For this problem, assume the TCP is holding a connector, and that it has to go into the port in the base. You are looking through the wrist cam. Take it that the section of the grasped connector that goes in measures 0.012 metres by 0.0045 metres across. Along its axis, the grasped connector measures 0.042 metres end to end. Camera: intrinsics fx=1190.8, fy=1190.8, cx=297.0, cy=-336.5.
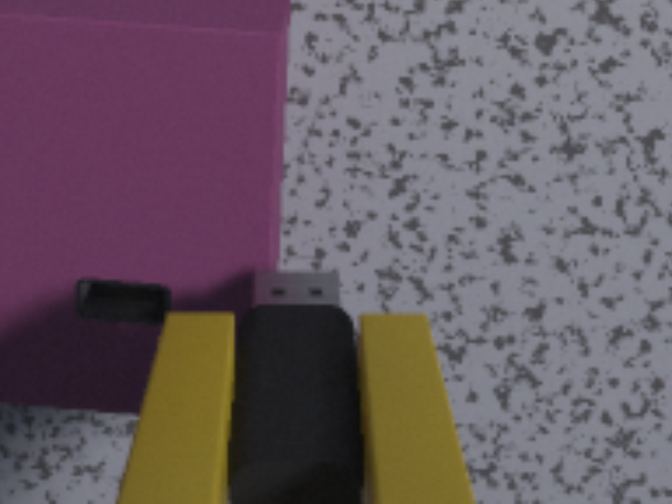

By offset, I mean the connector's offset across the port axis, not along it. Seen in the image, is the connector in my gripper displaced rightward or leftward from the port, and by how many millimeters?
Rightward, 24.0 mm
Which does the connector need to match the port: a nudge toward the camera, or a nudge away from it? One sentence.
It needs a nudge away from the camera.
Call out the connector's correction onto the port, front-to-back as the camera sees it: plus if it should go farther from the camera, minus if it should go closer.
+10.2 mm
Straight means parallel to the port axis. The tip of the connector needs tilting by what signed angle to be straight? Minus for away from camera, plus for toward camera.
+7.6°
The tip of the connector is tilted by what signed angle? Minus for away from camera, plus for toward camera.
-7.6°
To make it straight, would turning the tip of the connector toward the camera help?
Yes
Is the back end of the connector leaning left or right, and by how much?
Right, 2.3°
